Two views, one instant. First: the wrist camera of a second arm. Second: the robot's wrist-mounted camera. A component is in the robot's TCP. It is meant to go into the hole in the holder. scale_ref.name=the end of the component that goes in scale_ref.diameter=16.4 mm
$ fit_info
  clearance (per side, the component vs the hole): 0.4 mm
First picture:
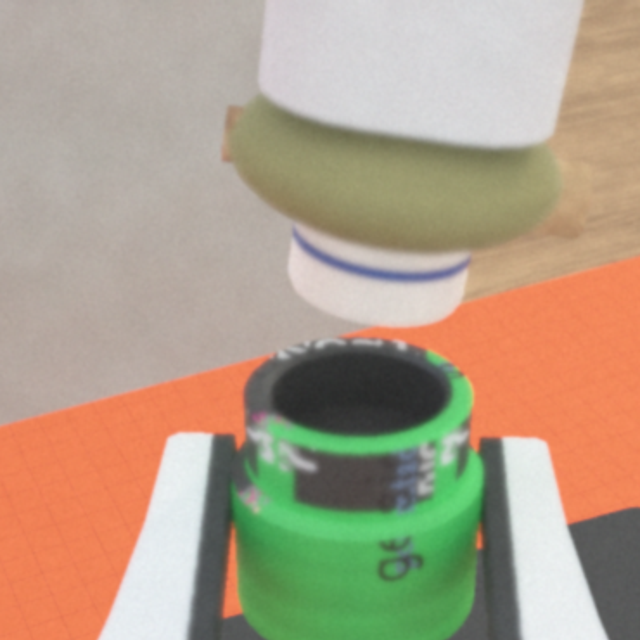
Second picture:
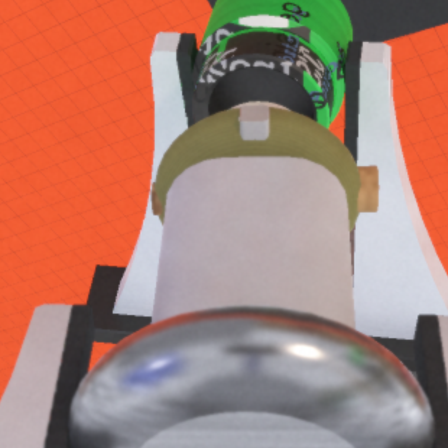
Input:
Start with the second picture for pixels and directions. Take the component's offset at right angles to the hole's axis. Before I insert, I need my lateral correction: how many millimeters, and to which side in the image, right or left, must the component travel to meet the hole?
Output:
1.0 mm, left

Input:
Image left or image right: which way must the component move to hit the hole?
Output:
Image left

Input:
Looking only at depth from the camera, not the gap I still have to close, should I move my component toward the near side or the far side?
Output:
Toward the far side.

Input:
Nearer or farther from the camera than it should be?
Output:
nearer

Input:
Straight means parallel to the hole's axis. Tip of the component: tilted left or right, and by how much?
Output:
Left by 7°

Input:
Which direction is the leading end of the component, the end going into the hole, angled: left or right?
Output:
left

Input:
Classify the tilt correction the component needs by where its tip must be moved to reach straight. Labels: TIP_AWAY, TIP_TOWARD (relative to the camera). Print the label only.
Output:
TIP_TOWARD
